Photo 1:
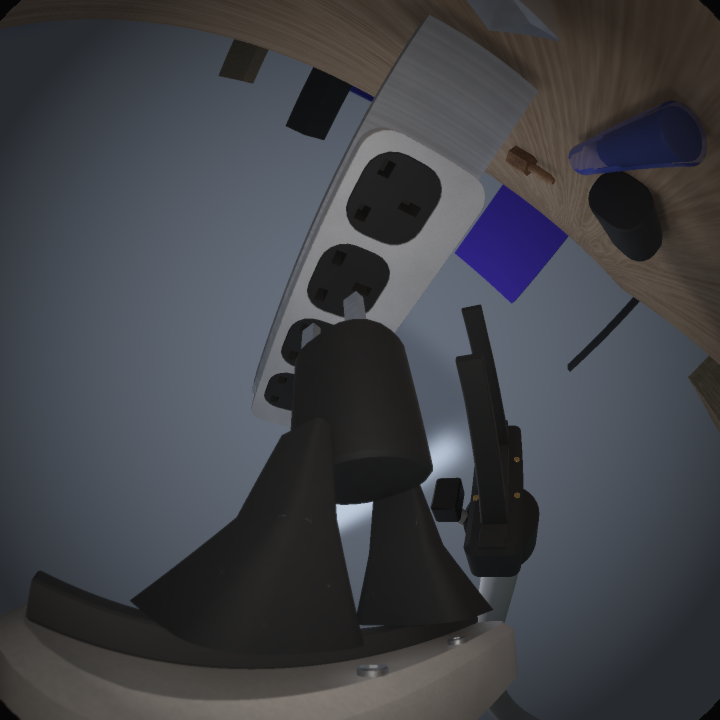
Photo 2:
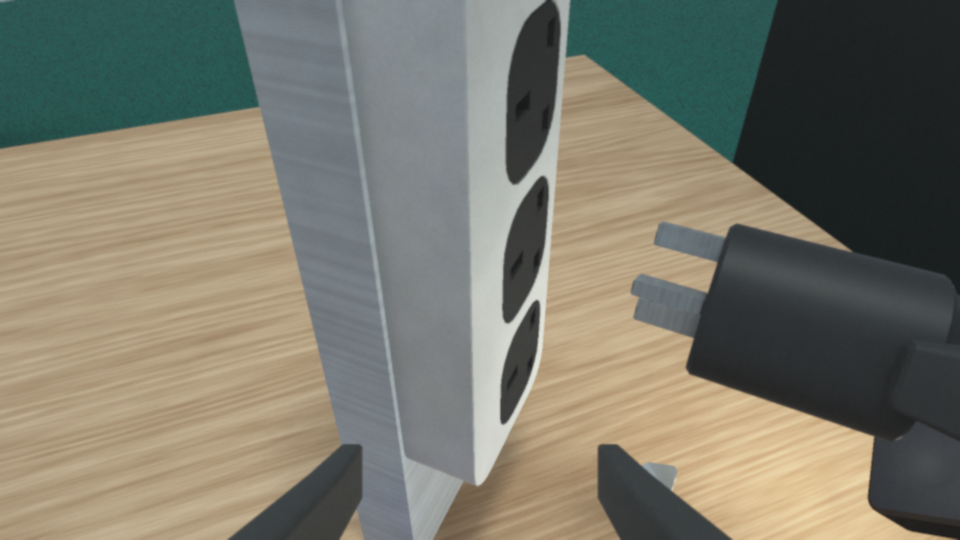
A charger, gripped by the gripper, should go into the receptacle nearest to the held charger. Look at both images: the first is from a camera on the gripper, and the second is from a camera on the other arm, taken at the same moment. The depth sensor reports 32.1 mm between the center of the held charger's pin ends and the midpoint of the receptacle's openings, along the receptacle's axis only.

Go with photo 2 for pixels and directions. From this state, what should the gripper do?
Tilt the charger's rear end 2° away from the camera, pivoting on its leading end. Turn it 25° counterclockwise, as seen from its rear end. Move the charger 0.9 mm down in the image and 0.6 mm away from the camera. Then push it straight in.
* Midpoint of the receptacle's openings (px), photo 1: (347, 283)
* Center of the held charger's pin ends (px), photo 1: (347, 327)
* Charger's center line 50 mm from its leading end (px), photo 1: (356, 437)
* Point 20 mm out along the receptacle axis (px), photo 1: (348, 307)
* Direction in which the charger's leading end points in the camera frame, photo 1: [-0.08, -0.73, 0.68]
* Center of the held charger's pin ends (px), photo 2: (640, 277)
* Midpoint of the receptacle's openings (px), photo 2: (526, 250)
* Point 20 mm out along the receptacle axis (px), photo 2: (595, 268)
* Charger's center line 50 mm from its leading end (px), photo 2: (845, 337)
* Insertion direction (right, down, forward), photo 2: [-0.91, -0.26, 0.32]
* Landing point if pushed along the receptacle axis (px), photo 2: (526, 247)
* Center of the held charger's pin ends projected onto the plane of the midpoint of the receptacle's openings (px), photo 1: (346, 285)

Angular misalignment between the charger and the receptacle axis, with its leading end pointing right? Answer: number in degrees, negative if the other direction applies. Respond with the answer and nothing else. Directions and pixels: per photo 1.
-2
